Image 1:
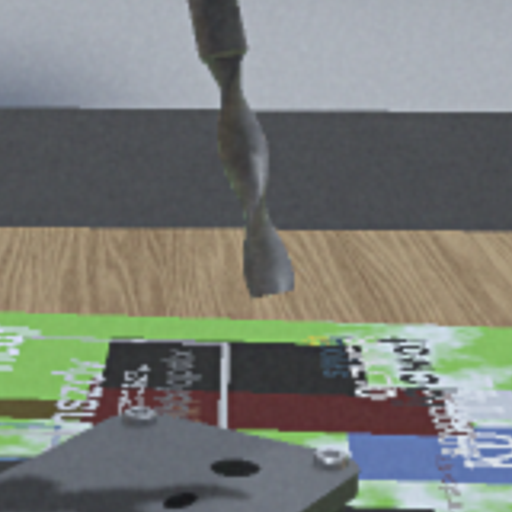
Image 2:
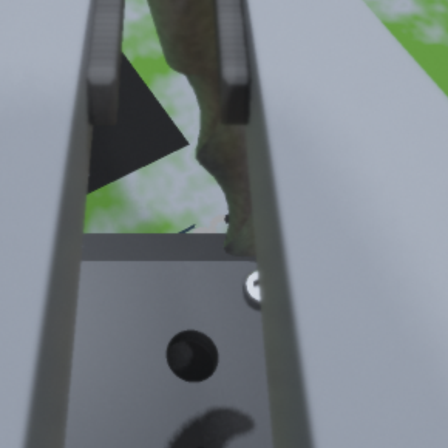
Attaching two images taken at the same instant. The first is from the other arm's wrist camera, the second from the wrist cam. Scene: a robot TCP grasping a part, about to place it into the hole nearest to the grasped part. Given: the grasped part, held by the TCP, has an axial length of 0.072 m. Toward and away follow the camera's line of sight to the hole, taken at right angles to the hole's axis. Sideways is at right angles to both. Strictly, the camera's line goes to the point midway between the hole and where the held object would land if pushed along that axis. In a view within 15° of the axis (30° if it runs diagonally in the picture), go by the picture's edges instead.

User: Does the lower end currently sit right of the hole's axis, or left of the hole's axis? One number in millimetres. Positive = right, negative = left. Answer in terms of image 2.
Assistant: 2.1
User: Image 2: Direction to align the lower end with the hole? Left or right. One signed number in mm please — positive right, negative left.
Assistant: -2.1
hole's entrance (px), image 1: (235, 468)
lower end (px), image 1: (272, 294)
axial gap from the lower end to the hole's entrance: 30.3 mm
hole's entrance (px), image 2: (192, 355)
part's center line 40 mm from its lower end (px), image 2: (199, 52)
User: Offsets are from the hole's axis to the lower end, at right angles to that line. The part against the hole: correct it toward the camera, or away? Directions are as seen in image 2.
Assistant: toward the camera
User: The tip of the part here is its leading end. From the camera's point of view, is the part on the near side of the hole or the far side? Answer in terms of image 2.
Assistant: The far side.
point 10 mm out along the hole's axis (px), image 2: (202, 329)
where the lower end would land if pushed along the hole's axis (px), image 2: (215, 333)
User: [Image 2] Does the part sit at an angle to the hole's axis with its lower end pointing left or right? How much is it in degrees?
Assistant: right, 21°
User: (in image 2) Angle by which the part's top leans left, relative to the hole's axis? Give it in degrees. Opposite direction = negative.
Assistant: 21
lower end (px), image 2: (252, 244)
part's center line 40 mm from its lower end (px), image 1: (224, 58)
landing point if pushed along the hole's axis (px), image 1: (266, 466)
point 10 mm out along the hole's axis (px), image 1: (236, 411)
